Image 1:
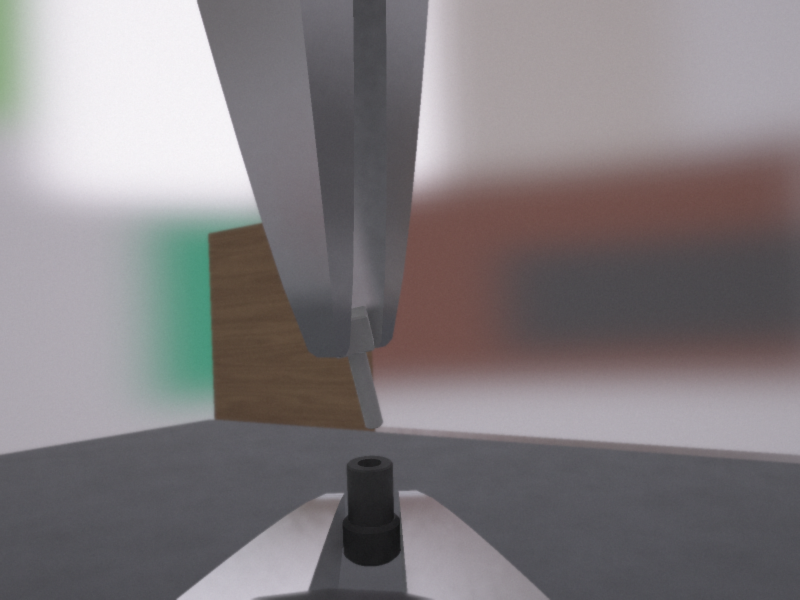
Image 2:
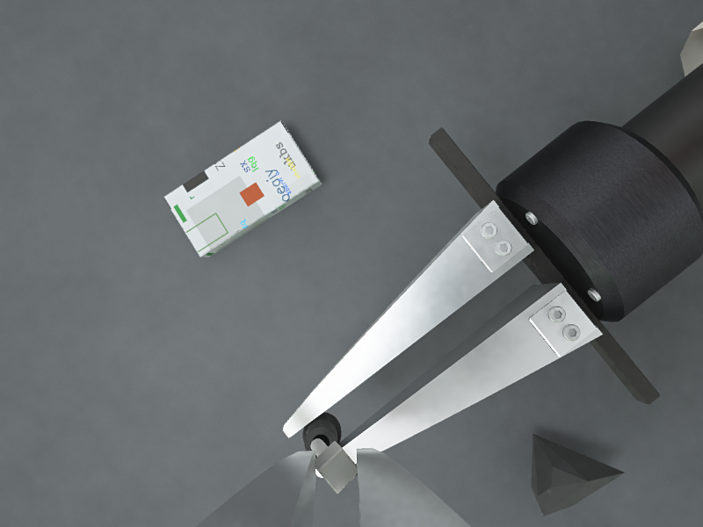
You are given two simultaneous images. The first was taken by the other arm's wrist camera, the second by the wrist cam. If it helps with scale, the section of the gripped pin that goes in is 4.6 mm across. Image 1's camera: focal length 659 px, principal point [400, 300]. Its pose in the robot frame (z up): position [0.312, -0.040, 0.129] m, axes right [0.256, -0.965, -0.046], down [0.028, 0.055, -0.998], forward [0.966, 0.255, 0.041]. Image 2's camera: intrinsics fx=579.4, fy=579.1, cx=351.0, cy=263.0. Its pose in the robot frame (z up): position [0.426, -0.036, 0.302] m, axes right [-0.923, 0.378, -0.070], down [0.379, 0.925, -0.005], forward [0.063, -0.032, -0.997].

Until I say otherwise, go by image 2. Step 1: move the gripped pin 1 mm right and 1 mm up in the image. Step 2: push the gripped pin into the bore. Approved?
Not yet. That move goes the wrong way. Swing the gripped pin's back end 14.7° left and 2.8° up in the image, pivoting on its tip. Move the gripped pin 1 mm right and 1 mm down in the image. Then push it straight in.
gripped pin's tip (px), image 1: [374, 425]
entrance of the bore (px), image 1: [369, 462]
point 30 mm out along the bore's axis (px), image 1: [366, 346]
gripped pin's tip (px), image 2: [317, 445]
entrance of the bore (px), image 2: [320, 443]
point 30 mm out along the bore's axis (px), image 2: [318, 463]
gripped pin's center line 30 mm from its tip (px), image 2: [339, 471]
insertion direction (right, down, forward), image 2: [-0.02, 0.10, 0.99]
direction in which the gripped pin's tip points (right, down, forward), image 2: [-0.28, 0.05, 0.96]
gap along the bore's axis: 10 mm
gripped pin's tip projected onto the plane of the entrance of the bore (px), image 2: [318, 439]
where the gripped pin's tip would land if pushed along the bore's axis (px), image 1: [375, 462]
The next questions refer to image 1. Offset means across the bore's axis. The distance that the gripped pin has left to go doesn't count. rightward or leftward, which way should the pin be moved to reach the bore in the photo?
leftward
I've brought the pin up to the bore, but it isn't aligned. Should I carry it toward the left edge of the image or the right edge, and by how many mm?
The left edge, 2 mm
